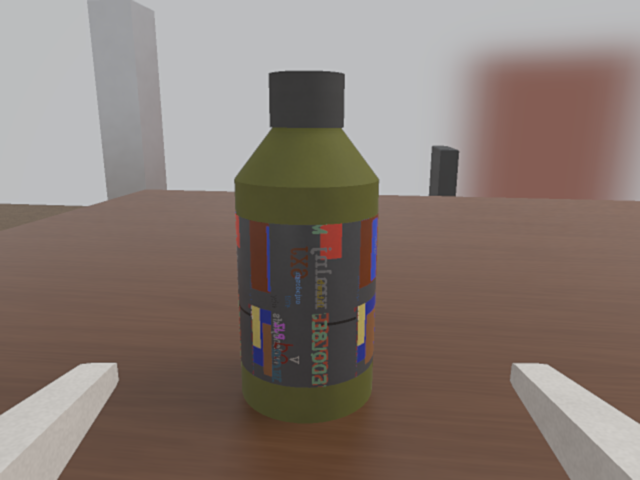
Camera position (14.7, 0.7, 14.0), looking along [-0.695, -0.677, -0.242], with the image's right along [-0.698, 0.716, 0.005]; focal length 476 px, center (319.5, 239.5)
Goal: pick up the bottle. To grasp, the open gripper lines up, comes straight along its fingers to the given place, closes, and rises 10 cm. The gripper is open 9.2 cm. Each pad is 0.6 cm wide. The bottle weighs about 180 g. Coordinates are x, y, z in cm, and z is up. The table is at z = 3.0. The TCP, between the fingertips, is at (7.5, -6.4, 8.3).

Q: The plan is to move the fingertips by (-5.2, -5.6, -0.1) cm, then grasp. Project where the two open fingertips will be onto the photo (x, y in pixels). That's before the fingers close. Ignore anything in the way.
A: (188, 273) and (424, 274)

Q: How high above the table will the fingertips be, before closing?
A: 5.2 cm

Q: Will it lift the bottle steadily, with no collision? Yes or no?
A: Yes
